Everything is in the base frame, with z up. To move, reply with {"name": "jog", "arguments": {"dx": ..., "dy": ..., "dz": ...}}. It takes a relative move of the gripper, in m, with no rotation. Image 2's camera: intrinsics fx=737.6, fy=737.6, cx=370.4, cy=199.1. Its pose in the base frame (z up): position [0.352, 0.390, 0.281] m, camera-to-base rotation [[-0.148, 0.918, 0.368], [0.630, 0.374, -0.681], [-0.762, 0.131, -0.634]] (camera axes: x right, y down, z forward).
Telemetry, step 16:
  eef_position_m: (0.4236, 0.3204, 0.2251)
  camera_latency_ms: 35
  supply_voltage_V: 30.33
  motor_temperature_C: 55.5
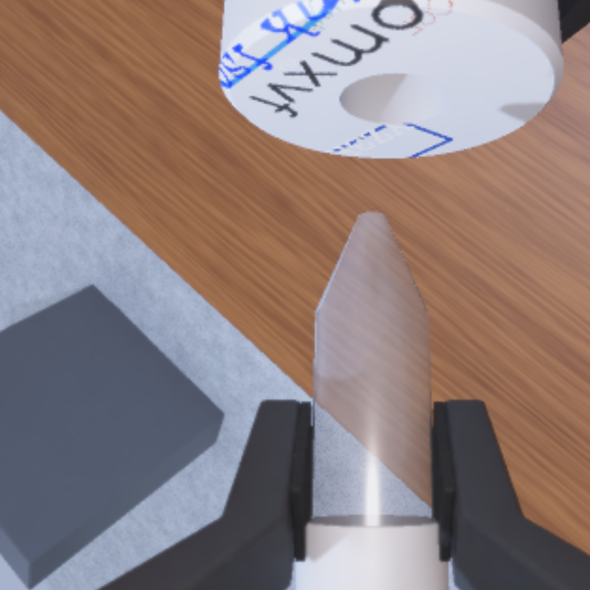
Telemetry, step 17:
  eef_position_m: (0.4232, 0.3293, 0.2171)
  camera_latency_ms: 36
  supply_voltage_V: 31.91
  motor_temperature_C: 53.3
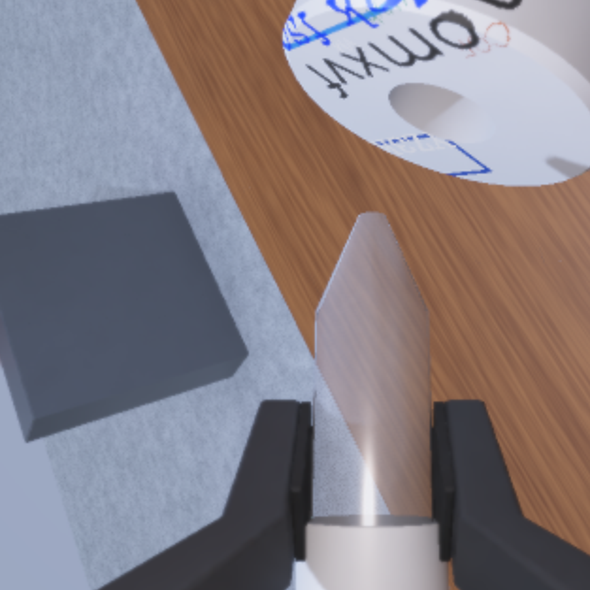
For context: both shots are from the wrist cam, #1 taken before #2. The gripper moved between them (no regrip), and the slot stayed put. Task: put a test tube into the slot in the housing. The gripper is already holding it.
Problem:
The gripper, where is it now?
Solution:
(0.4232, 0.3293, 0.2171)
